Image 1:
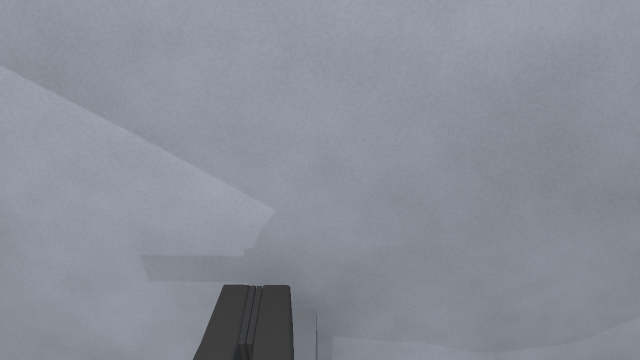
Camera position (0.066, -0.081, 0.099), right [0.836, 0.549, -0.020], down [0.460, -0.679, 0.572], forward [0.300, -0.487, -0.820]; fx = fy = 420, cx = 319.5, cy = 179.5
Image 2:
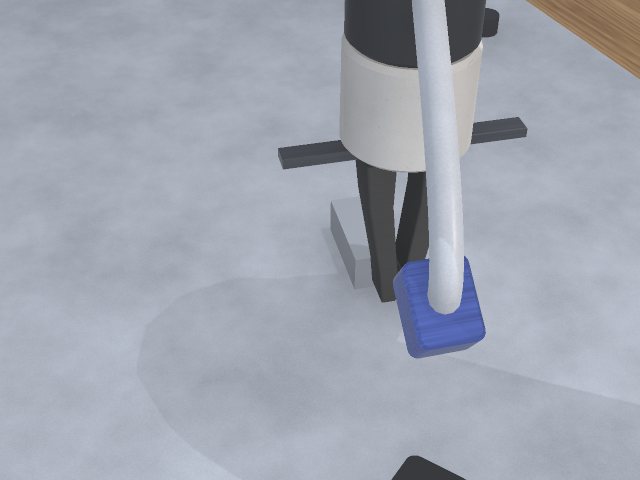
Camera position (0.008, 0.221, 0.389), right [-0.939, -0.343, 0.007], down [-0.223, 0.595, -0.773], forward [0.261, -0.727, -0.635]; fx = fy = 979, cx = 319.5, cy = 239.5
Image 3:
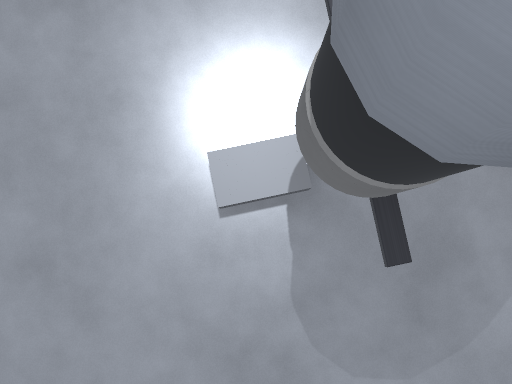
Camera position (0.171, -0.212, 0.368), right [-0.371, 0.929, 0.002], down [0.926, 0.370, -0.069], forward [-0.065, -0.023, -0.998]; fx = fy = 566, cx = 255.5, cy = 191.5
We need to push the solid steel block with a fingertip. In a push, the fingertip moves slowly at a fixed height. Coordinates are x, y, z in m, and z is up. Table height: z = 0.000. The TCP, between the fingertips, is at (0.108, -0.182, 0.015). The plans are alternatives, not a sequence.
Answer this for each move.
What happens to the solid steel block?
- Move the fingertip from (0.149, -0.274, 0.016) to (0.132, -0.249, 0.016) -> It slides, and turns clockwise by about 10° (seen from above).
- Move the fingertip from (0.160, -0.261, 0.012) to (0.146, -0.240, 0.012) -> It slides along with almost no turn.
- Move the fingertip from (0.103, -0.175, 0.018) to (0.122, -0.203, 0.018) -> It slides along with almost no turn.
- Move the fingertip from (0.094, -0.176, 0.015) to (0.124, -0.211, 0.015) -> It slides along with almost no turn.
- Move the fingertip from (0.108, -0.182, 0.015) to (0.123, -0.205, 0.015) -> It slides along with almost no turn.
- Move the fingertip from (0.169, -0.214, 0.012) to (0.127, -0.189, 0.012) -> It slides, and turns counterclockwise by about 15° (seen from above).
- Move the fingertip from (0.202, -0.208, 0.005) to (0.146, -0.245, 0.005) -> It slides, and turns clockwise by about 45° (seen from above).
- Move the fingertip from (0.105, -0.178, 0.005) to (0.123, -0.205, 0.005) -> It slides along with almost no turn.
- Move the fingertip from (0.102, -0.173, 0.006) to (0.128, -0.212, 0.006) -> It slides along with almost no turn.
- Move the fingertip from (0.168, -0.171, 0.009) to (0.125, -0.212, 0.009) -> It slides, and turns counterclockwise by about 35° (seen from above).
